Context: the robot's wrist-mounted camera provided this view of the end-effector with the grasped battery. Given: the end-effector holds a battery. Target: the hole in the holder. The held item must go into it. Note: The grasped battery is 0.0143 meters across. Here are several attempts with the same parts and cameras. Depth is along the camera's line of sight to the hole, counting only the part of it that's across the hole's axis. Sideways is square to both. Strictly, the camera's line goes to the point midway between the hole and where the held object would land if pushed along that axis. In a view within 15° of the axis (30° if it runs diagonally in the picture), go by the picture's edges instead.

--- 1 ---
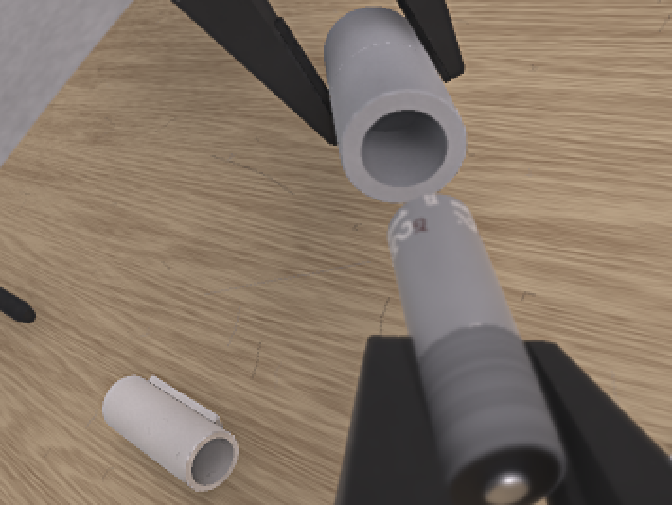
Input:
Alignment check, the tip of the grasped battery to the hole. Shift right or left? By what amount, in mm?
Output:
0.0 mm
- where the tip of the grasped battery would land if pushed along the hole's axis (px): (404, 149)
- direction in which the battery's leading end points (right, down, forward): [-0.03, -0.49, 0.87]

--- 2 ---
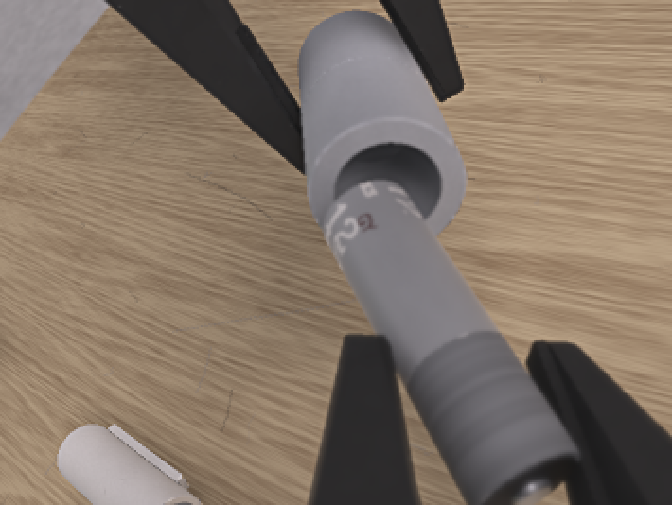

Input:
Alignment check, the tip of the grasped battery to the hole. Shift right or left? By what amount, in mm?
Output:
4.3 mm right
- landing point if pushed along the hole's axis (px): (363, 207)
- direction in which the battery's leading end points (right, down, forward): [-0.32, -0.59, 0.74]

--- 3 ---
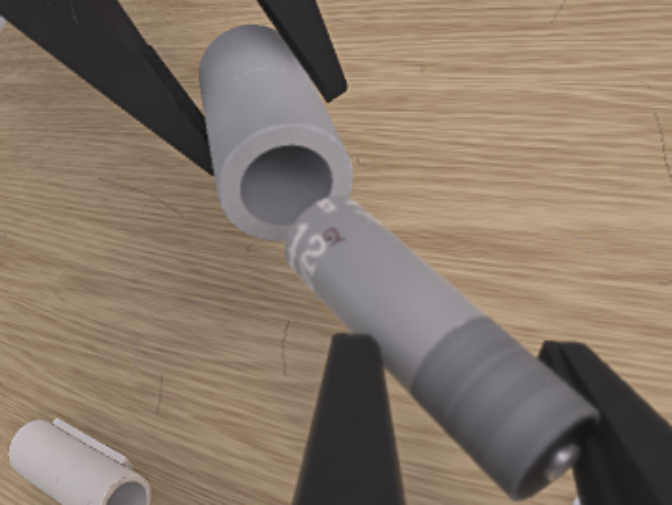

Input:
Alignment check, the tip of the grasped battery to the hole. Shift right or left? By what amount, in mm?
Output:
3.1 mm left
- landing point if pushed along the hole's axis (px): (296, 163)
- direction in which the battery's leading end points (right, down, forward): [-0.52, -0.47, 0.71]

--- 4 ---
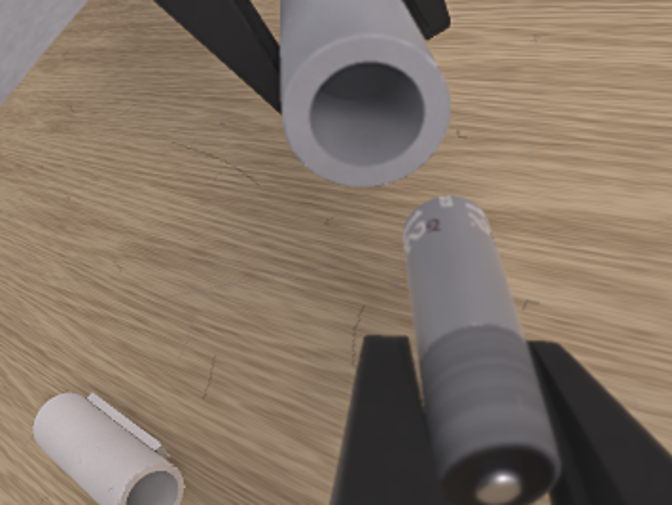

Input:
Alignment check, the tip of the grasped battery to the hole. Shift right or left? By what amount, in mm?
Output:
6.1 mm left
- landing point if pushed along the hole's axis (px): (445, 230)
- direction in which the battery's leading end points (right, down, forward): [0.04, -0.48, 0.88]

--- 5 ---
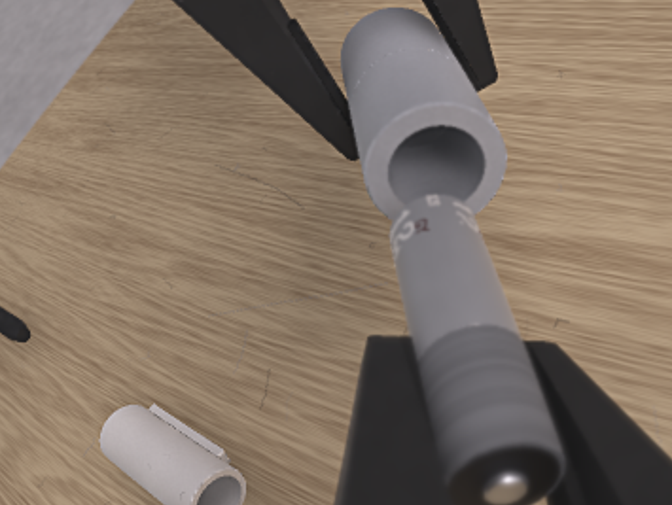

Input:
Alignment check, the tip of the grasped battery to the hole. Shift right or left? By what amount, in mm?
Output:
4.0 mm right
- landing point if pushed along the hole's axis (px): (421, 196)
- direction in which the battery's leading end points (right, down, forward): [-0.02, -0.48, 0.87]

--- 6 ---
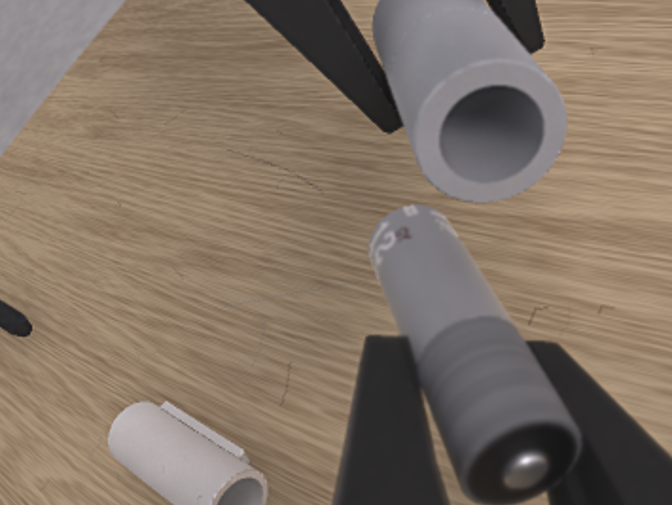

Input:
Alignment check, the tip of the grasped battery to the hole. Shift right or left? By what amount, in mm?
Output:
18.4 mm right
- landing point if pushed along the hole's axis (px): (408, 236)
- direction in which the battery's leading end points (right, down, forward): [-0.12, -0.40, 0.91]

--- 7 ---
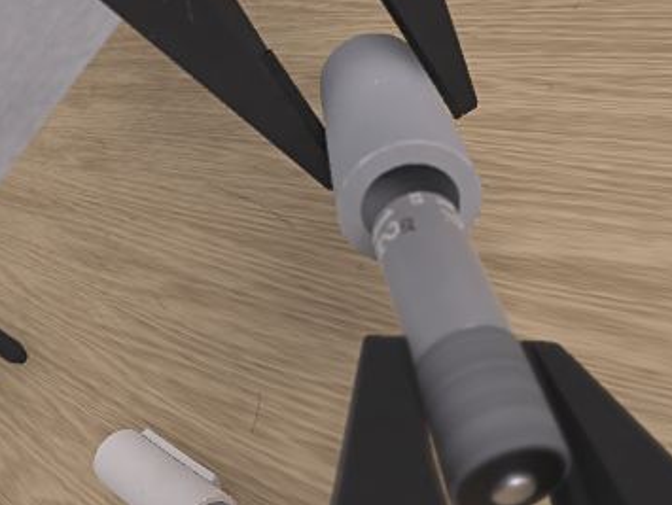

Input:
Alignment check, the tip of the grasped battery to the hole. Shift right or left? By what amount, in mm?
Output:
0.2 mm right
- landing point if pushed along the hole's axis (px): (409, 205)
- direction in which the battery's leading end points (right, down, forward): [-0.09, -0.50, 0.86]

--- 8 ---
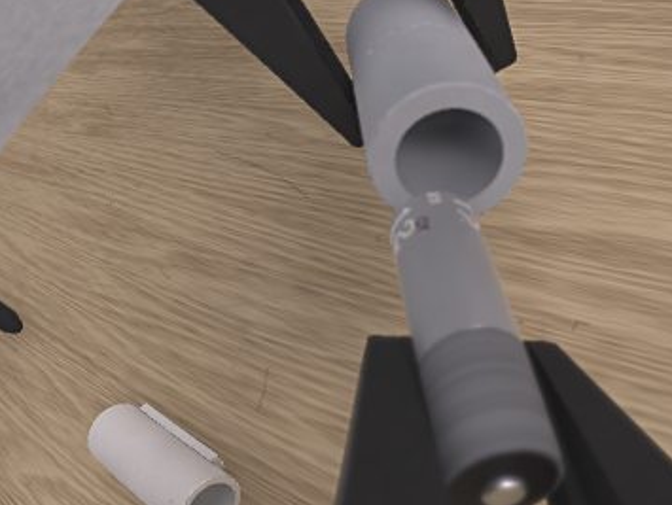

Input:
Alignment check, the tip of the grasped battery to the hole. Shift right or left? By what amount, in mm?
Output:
5.8 mm right
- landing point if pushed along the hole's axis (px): (433, 226)
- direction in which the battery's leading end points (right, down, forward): [-0.01, -0.51, 0.86]
